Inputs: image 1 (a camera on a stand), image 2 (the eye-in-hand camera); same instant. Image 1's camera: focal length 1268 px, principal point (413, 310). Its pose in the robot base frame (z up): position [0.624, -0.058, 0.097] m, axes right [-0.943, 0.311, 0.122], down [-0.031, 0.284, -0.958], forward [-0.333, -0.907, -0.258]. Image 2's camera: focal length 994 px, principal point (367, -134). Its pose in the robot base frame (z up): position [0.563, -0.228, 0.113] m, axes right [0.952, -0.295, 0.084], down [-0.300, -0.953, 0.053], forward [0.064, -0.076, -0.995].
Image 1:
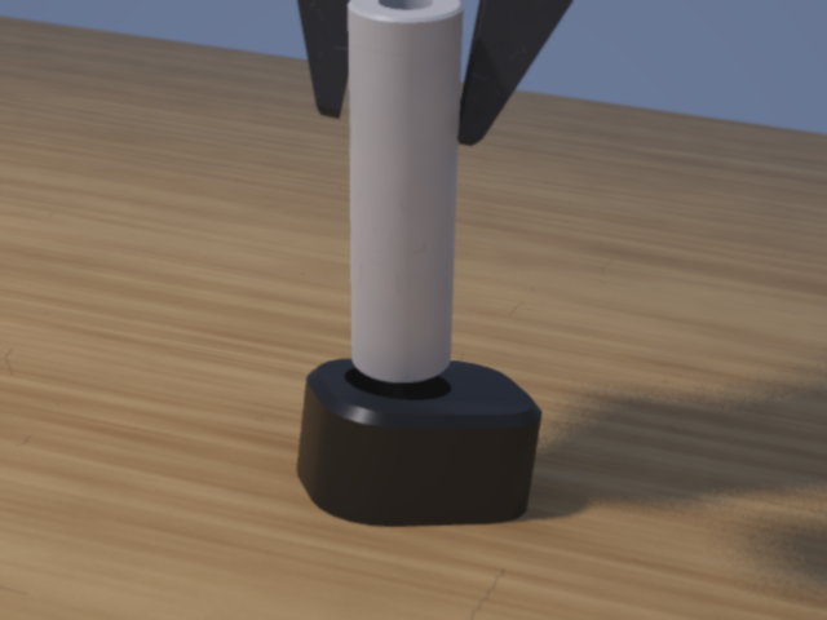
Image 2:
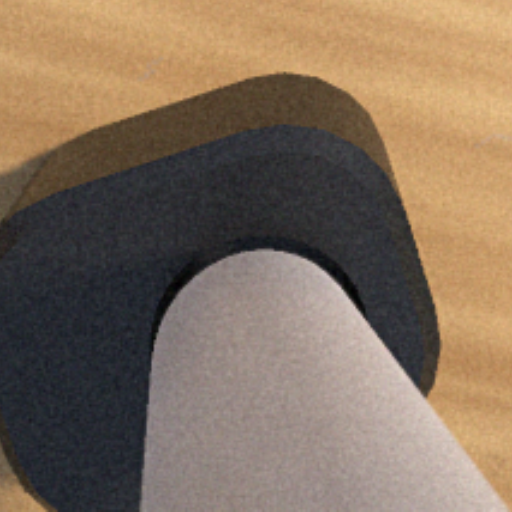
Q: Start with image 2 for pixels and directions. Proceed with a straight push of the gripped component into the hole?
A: Not yet. Swing the gripped component's tail end 5.5° to the left and 14.6° away from the viewer, pivoting on its tip. Shift the gripped component 1 mm away from the viewer. Then push it straight in.
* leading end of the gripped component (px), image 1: (401, 355)
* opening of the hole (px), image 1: (398, 381)
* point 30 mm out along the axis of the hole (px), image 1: (417, 228)
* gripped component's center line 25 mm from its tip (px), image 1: (402, 236)
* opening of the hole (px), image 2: (260, 341)
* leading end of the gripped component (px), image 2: (259, 360)
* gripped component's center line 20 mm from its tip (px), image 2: (282, 442)
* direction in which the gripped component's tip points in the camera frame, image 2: [-0.19, 0.19, 0.96]
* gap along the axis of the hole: 6 mm
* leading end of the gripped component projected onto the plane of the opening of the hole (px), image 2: (260, 328)
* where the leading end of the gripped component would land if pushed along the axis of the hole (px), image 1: (397, 383)
